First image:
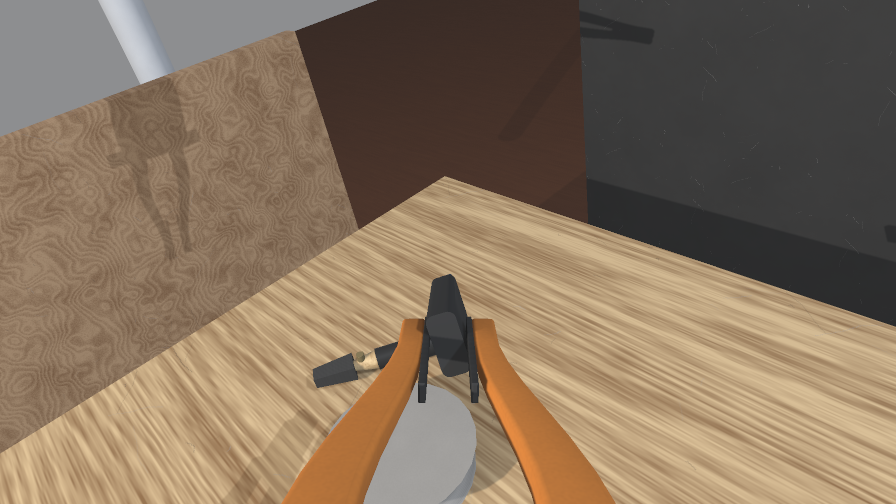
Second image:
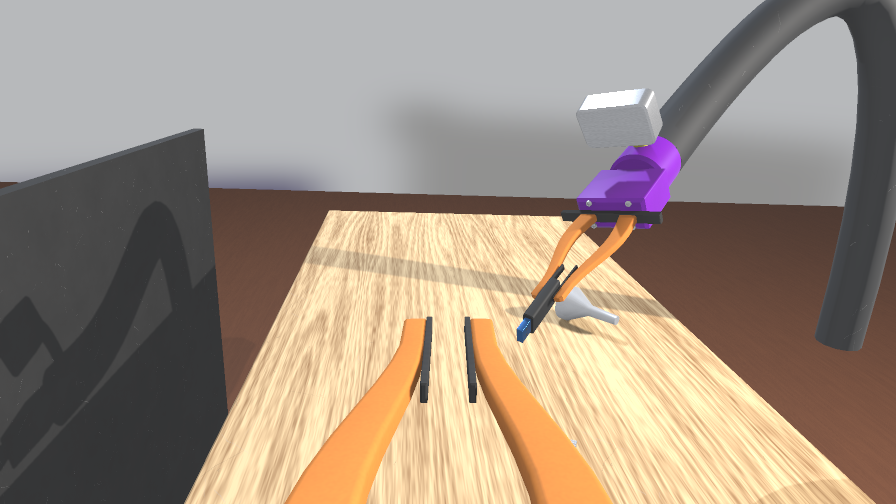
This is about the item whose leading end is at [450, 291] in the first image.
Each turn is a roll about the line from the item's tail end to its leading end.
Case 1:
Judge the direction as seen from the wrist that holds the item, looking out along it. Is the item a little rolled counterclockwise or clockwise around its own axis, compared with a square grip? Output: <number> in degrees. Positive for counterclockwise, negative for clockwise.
18
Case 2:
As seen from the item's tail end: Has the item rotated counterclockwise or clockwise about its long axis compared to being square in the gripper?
Counterclockwise
